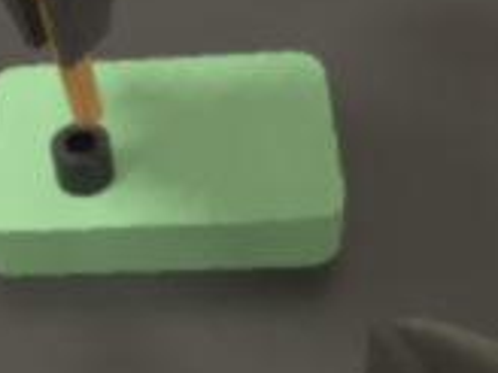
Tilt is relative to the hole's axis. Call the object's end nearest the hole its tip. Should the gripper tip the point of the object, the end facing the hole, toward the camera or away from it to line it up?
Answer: Toward the camera

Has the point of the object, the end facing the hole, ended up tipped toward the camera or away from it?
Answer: Away from it

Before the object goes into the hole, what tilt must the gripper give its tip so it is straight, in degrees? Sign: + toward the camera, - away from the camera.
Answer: +9°

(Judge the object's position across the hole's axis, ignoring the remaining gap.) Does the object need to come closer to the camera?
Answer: Yes.

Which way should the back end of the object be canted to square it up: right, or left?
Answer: It should be canted right.

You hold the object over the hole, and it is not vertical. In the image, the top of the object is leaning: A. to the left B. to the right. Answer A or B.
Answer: A

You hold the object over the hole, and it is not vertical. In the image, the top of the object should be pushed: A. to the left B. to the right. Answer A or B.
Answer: B

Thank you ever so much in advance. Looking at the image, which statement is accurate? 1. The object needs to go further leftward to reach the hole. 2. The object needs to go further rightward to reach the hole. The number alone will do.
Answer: 1
